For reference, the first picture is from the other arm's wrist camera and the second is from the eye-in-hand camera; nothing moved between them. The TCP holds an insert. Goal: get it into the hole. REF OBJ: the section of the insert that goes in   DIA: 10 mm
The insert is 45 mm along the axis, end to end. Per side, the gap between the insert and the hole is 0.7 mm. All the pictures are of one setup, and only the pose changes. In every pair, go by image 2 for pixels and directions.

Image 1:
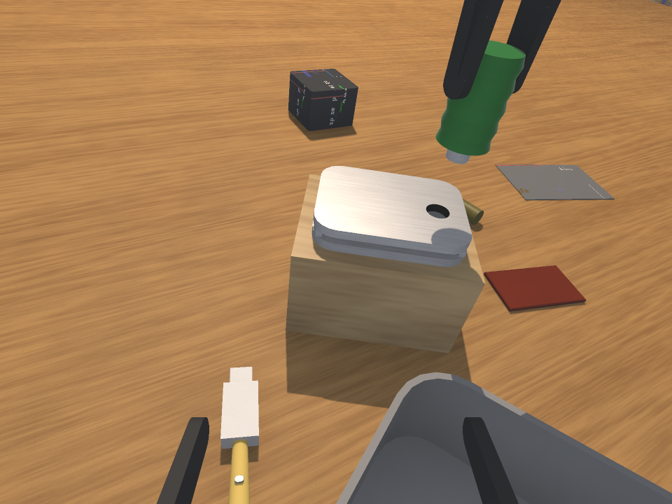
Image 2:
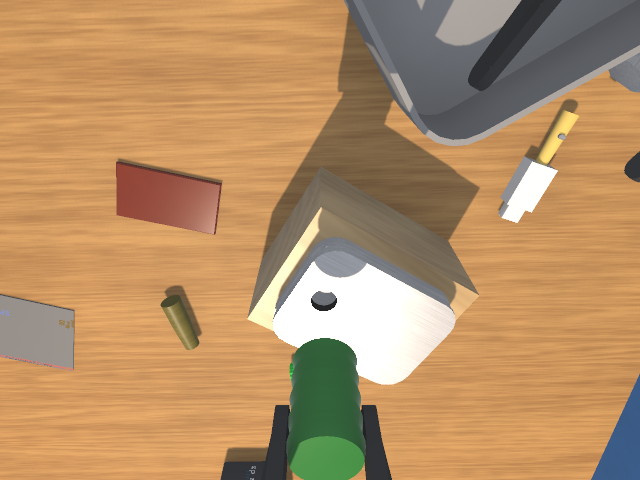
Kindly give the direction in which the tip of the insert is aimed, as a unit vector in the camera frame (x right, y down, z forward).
[0.00, -0.47, 0.88]
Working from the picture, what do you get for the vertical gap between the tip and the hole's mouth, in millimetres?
28

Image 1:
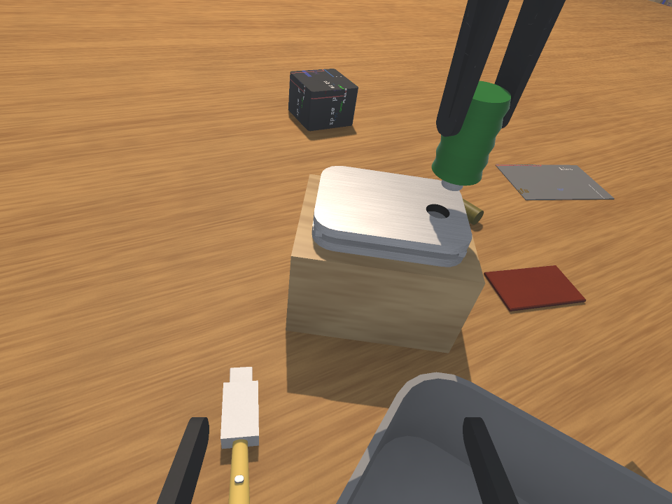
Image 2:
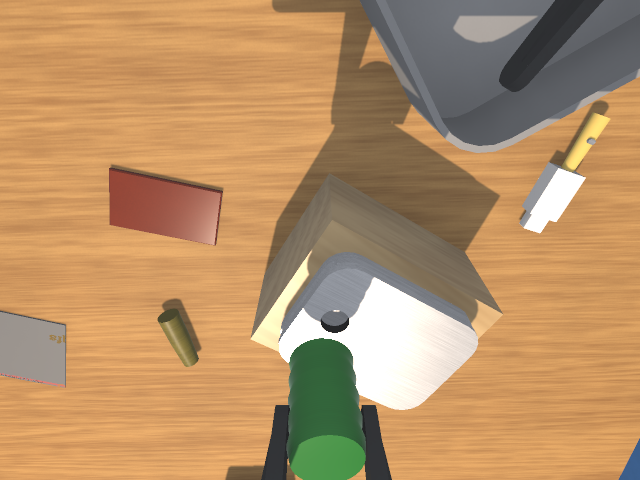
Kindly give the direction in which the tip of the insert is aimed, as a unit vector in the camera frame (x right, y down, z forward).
[-0.04, -0.46, 0.89]
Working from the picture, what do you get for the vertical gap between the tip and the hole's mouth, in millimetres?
12

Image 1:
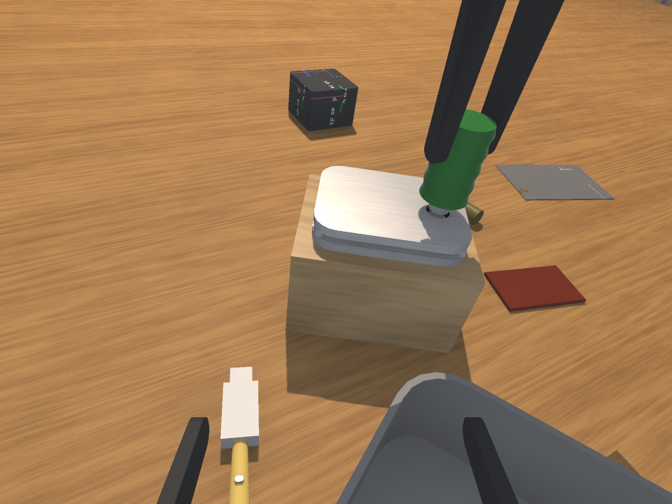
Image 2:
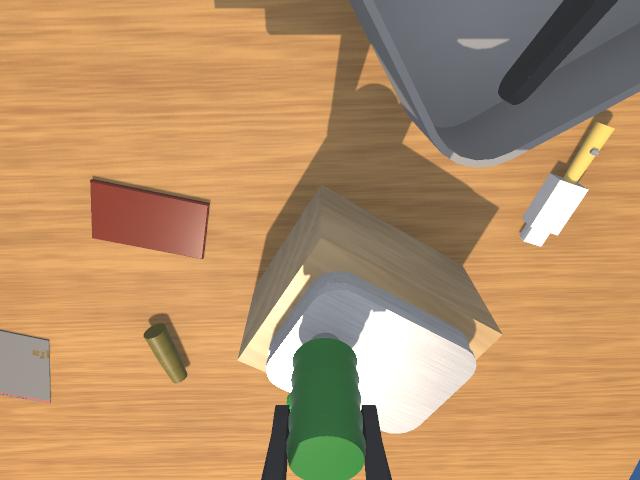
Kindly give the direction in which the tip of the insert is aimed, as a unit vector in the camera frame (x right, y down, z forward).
[0.00, -0.47, 0.88]
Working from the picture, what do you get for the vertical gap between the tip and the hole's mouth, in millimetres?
1

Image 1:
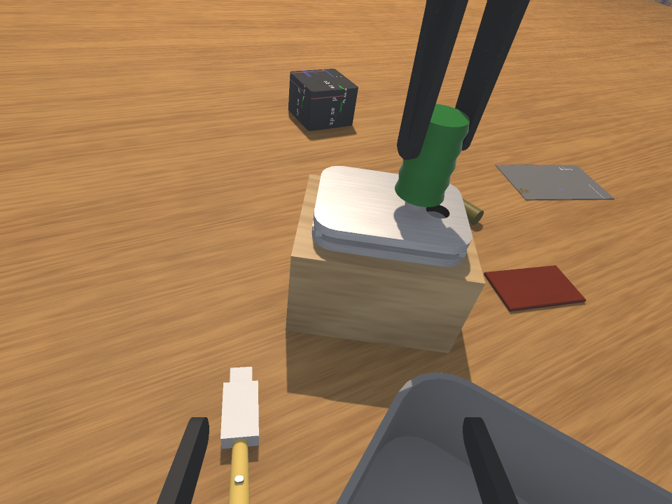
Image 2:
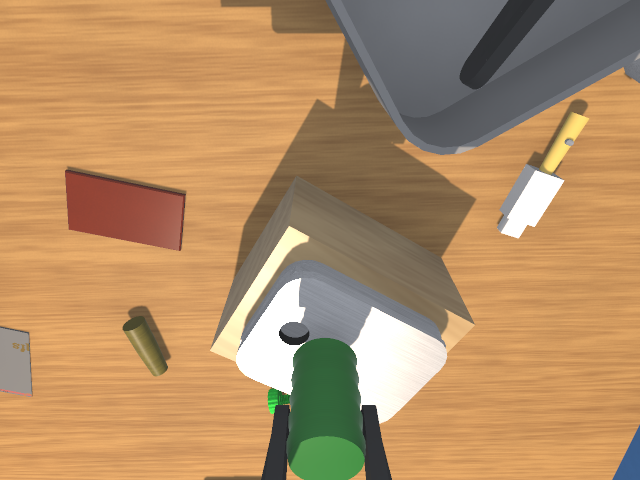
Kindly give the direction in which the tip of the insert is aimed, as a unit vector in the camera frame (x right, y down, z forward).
[0.00, -0.47, 0.88]
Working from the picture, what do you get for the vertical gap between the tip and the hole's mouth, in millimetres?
3

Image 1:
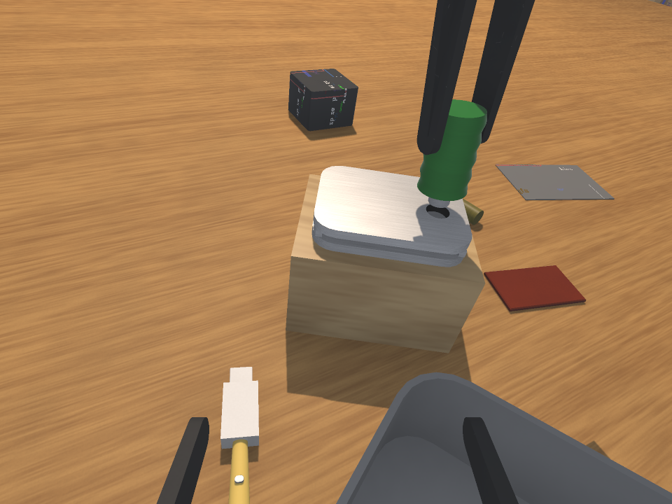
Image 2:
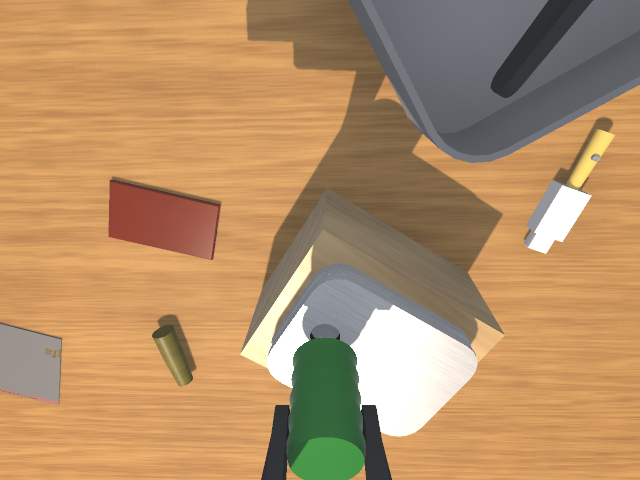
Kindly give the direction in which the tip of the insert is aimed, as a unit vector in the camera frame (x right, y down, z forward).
[0.00, -0.48, 0.87]
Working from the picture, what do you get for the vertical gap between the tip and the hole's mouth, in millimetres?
4

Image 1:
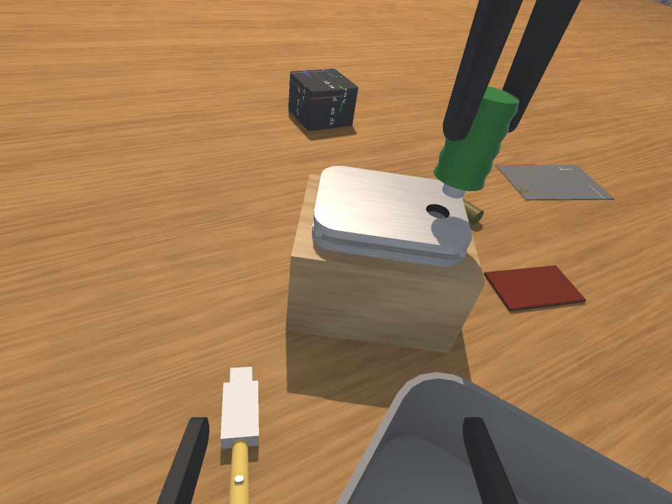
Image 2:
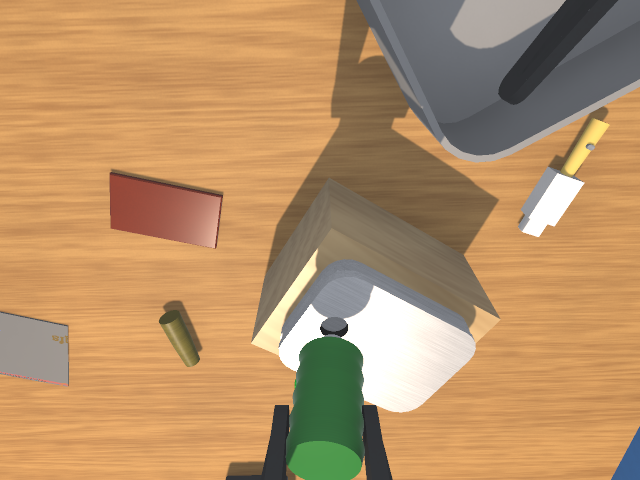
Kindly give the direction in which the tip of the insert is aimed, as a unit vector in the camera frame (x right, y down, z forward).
[0.08, -0.53, 0.85]
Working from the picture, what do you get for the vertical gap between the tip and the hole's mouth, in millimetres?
13
